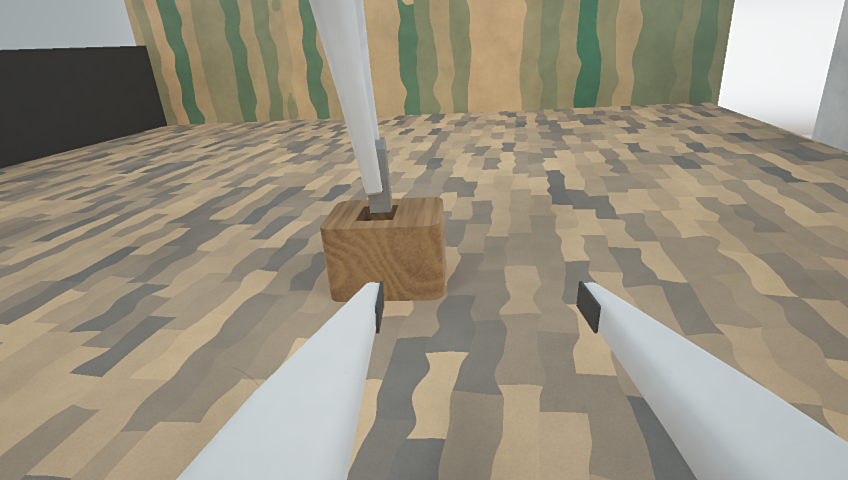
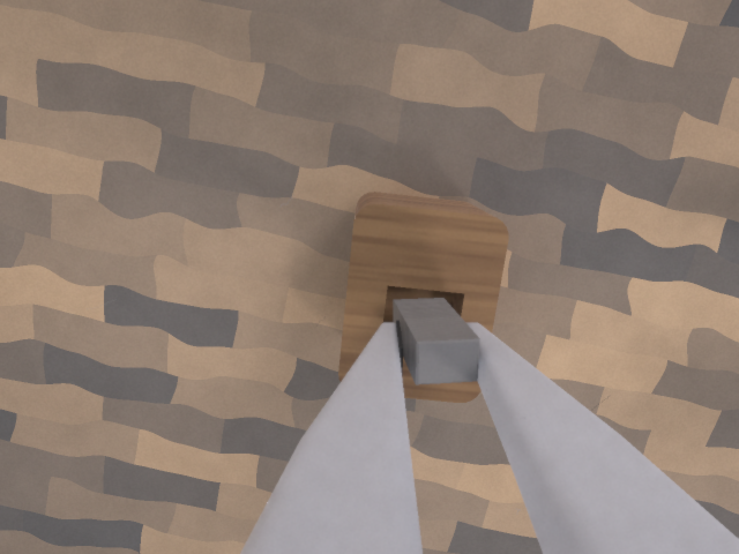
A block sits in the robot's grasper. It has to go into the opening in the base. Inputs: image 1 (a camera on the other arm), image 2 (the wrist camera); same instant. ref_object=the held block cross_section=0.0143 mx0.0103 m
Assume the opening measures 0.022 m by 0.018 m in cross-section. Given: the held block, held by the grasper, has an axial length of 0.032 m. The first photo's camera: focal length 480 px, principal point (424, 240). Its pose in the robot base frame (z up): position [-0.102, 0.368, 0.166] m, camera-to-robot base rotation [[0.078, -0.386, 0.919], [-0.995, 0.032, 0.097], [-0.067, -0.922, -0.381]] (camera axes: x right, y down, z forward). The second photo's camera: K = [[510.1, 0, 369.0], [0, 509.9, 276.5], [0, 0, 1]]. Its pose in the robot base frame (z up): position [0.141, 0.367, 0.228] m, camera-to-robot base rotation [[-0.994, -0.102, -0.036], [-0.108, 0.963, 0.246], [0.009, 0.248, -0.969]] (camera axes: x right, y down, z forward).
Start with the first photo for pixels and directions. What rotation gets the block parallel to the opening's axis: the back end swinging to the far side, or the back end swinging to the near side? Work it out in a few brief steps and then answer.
Tip at (381, 207)
10 mm back along its center line: (379, 188)
If it were straight, that would be at (379, 187)
The difference has a component of 0.6 px to the near side
At about 0.57 px/mm, that's 0.6 / 0.57 = 1.1 mm
Its back end leans asin(1.1 / 10) = 6° that way, so its tip points to the far side
Final answer: Far side
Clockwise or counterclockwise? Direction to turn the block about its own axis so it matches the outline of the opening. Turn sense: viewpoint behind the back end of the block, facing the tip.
Clockwise
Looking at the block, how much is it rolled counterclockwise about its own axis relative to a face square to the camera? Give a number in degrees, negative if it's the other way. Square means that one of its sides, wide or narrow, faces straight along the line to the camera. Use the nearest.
-5
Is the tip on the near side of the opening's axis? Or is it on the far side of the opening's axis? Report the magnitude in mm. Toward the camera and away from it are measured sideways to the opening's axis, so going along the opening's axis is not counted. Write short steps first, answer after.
The first photo: tip at (381, 207), opening at (377, 212)
The second photo: tip at (417, 315), opening at (421, 319)
Let g be the gap along the axis, d the offset away from the first photo's camera, and s the offset to the right in the first photo
s ≈ 2.2 mm
In the first photo it looks 2.6 mm out along the axis: 0.95 g + 0.32 d = 2.6
In the second photo it looks -0.7 mm across the axis (right is positive): -0.97 d + 0.24 s = -0.7
Solving: g = 2.3 mm, d = 1.3 mm
Final answer: 1.3 mm to the far side
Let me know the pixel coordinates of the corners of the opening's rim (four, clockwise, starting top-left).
(364, 206), (398, 205), (392, 219), (355, 221)
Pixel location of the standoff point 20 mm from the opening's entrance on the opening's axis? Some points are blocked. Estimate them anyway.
(373, 173)
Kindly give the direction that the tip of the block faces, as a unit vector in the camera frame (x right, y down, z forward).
[0.07, 0.88, 0.48]
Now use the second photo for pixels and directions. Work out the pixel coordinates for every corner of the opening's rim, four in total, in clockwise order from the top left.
(387, 285), (464, 293), (455, 352), (380, 345)
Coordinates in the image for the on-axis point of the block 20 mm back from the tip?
(434, 342)
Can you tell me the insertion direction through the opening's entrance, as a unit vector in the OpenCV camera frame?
[-0.01, -0.25, 0.97]
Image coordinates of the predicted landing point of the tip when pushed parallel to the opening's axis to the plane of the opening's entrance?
(417, 312)
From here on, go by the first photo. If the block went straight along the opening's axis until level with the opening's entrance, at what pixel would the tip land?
(382, 211)
